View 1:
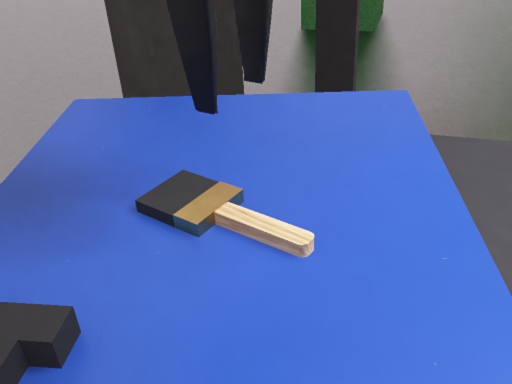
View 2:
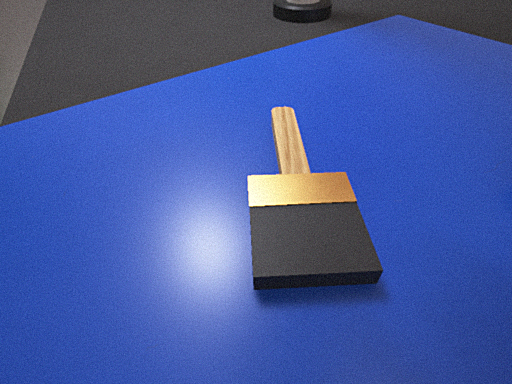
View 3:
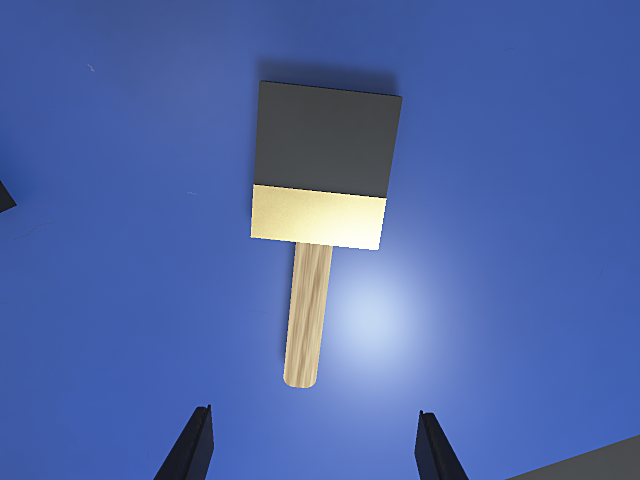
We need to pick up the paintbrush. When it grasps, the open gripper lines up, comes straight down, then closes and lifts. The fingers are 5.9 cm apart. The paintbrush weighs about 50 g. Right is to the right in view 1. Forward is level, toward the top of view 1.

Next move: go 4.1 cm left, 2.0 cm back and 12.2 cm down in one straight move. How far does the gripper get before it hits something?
About 10.8 cm
